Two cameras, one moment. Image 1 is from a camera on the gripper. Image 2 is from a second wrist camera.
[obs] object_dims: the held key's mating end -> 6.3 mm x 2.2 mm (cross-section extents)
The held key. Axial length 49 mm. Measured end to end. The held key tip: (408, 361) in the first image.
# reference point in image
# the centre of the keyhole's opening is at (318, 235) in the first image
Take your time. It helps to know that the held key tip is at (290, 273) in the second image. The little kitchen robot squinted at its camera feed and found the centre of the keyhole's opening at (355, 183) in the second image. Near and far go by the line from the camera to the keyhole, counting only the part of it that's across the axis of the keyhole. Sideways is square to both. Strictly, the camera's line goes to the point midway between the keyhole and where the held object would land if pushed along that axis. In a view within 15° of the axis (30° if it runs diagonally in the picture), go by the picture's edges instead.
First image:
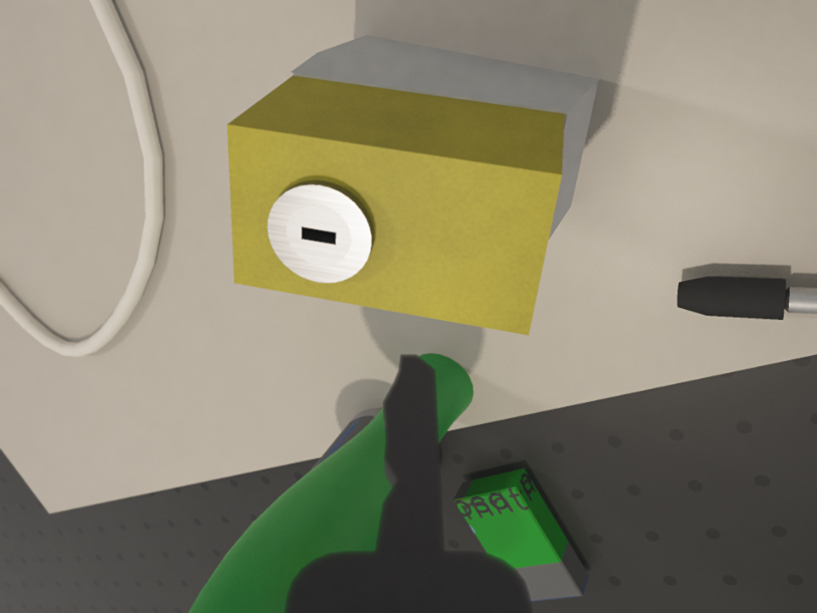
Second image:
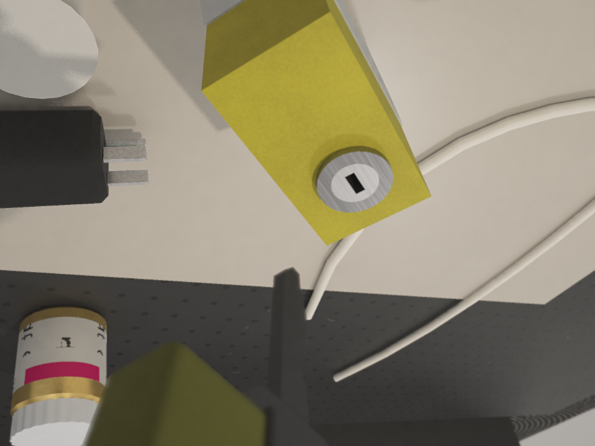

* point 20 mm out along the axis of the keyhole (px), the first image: (281, 288)
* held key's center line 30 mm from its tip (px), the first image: (408, 569)
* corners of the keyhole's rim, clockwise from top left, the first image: (301, 226), (336, 232), (336, 245), (301, 239)
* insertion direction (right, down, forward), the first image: [0.19, -0.50, 0.84]
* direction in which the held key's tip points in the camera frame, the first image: [0.00, -0.54, 0.84]
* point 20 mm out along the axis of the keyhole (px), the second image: (370, 237)
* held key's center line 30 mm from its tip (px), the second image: (288, 426)
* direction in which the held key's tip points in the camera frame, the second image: [0.00, -0.54, 0.84]
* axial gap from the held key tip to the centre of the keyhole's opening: 44.7 mm
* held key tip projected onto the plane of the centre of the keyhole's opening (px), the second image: (275, 129)
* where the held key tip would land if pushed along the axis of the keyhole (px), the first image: (458, 214)
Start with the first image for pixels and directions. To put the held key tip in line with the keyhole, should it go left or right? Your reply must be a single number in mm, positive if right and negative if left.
-20.0
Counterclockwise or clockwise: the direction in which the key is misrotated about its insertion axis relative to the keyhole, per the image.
counterclockwise
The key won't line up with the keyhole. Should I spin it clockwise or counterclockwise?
Spin it 4.8° clockwise.
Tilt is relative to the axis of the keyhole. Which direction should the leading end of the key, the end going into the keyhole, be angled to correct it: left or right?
right
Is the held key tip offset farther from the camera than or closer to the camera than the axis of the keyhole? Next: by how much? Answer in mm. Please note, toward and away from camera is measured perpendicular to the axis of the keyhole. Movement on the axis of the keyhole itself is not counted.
closer, 16.8 mm
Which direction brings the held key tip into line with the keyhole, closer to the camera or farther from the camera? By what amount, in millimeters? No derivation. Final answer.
farther, 16.8 mm
